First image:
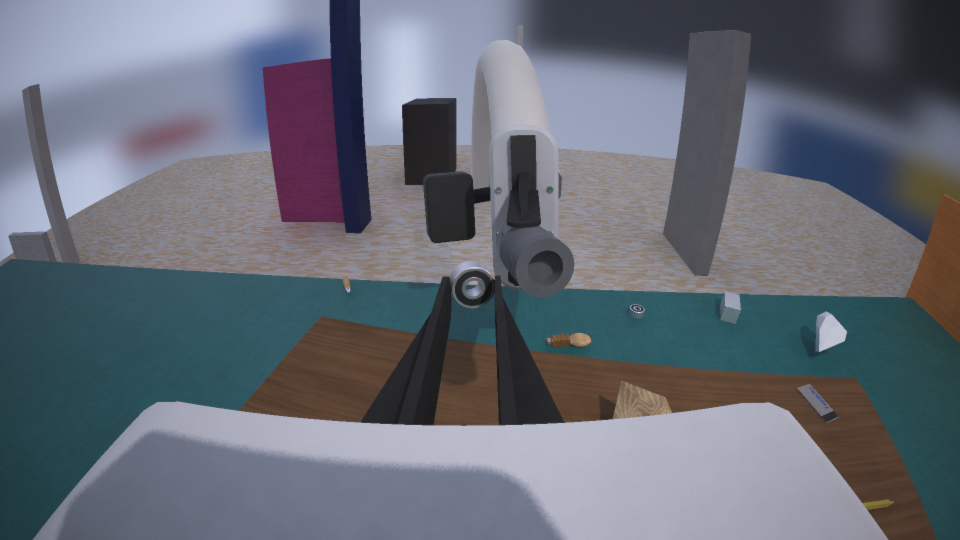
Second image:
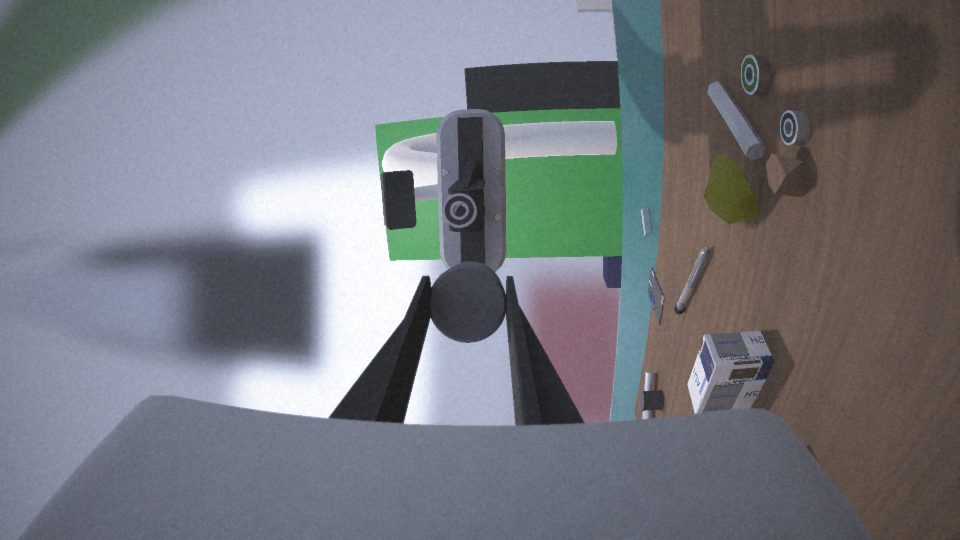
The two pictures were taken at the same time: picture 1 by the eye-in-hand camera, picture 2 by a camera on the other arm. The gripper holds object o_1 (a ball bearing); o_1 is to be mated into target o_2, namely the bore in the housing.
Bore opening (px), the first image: [545, 268]
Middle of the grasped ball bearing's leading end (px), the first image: [470, 281]
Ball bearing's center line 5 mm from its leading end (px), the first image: [472, 286]
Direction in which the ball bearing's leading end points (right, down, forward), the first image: [-0.19, -0.33, 0.93]
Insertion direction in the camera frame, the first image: [-0.19, -0.33, 0.93]
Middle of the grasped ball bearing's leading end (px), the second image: [459, 210]
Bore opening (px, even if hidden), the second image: [470, 294]
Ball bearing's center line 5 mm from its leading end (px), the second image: [459, 211]
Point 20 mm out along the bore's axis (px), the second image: [472, 289]
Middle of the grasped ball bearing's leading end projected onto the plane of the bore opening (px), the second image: [456, 206]
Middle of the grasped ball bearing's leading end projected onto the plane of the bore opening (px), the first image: [462, 264]
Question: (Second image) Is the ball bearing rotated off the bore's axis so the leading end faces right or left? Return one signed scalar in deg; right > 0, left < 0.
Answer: 0.0
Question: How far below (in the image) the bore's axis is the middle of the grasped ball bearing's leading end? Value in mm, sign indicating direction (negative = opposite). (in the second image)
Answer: -38.6
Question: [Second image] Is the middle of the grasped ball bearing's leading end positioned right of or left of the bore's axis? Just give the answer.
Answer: Left
